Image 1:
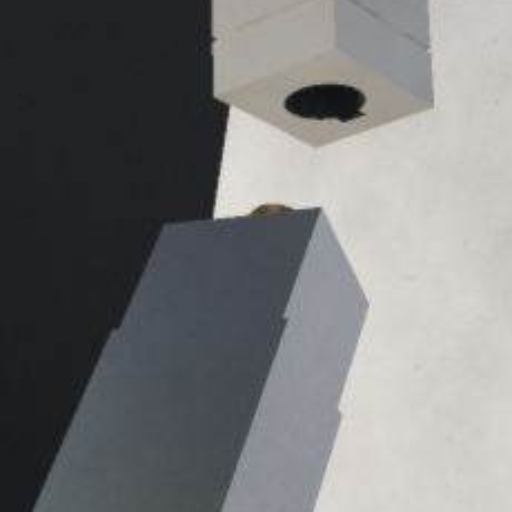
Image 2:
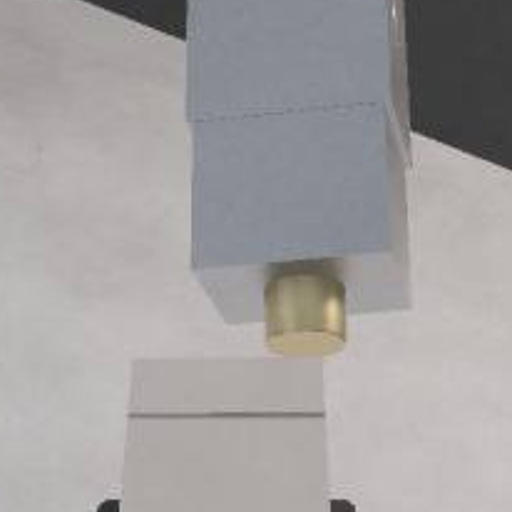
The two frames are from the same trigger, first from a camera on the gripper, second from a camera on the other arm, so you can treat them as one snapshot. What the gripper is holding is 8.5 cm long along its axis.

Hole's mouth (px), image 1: (325, 102)
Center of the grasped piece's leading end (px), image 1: (280, 227)
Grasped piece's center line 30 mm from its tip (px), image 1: (204, 432)
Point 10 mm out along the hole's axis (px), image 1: (327, 183)
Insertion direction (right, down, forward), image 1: [0.00, -0.97, 0.26]
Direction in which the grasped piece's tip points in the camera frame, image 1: [0.31, -0.77, 0.56]
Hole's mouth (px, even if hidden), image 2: (228, 436)
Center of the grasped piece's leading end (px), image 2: (305, 345)
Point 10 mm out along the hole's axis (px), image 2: (230, 361)
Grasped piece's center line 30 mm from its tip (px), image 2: (300, 78)
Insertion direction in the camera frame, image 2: [0.00, 0.58, -0.81]
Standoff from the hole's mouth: 13 mm
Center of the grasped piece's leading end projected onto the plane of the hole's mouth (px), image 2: (309, 441)
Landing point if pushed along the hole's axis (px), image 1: (277, 123)
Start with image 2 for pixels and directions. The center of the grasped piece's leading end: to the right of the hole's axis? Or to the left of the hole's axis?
Right
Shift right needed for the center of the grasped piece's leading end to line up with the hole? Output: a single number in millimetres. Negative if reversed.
-7
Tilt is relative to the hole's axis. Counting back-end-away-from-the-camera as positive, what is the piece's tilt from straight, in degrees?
-28 degrees
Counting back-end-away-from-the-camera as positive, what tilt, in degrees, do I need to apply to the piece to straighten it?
28 degrees
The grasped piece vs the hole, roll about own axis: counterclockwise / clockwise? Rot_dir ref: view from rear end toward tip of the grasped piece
Clockwise
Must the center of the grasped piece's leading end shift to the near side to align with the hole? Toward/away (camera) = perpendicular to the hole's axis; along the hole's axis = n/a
Yes
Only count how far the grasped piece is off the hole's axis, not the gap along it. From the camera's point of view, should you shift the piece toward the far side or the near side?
The near side
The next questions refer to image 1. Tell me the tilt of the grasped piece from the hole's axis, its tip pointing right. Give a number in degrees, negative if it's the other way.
16
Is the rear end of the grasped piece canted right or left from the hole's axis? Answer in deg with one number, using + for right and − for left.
-16
